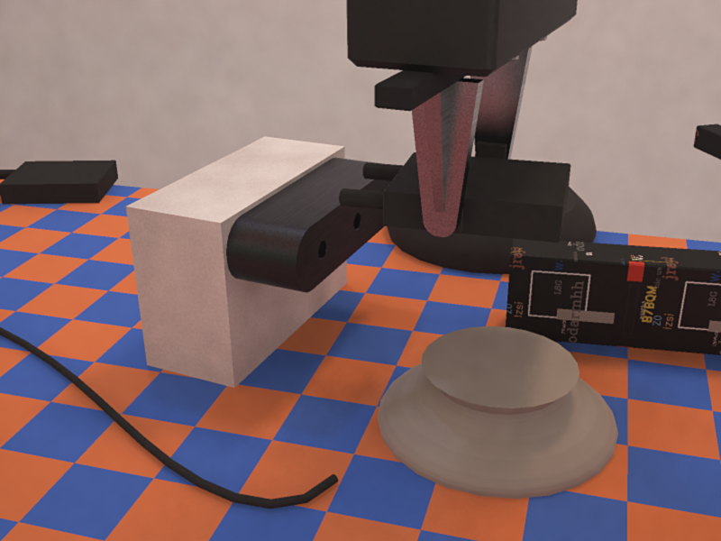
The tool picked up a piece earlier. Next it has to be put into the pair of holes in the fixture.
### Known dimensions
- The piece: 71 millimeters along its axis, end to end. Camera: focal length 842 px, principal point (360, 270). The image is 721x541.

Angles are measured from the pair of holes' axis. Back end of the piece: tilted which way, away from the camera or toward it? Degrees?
Away from the camera, 8°
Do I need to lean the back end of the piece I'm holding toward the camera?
Yes.
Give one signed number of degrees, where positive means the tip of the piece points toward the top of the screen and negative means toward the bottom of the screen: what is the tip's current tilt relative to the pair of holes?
-3
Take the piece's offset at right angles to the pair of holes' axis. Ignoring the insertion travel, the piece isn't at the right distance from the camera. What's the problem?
It's too close to the camera.
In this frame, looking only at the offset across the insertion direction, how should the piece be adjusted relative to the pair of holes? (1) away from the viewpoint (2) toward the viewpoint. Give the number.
1
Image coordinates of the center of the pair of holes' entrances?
(340, 234)
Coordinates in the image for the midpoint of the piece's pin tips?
(353, 183)
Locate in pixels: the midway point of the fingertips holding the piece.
(468, 205)
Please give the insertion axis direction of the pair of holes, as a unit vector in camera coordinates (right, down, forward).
[-0.91, -0.17, 0.38]
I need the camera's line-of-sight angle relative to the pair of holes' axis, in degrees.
66°
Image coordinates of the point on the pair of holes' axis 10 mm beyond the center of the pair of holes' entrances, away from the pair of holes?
(366, 239)
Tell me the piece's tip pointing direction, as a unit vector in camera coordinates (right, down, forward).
[-0.96, -0.11, 0.25]
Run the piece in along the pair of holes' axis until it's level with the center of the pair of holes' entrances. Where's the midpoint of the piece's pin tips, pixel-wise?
(339, 181)
